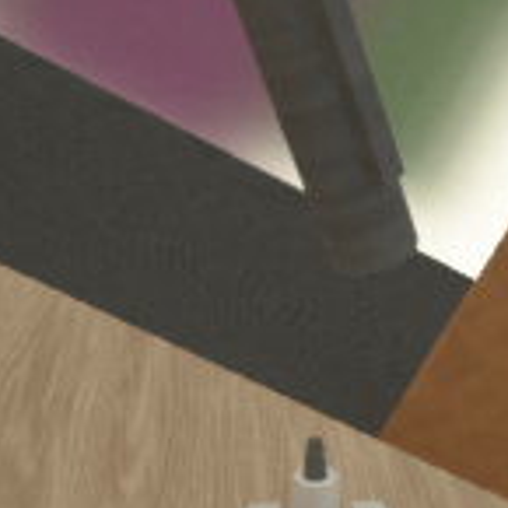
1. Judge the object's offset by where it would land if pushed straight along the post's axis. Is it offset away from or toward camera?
Toward

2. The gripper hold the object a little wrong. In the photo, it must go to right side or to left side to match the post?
Left side

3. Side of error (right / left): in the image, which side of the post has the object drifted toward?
Right

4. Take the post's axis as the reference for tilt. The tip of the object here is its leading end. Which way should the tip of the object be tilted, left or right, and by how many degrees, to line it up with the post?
Left, 18 degrees

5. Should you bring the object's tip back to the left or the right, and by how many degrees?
The left, 18°

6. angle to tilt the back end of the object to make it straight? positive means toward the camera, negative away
-8°

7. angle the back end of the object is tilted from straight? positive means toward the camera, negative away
+8°

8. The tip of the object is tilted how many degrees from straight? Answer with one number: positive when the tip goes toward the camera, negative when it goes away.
-8°
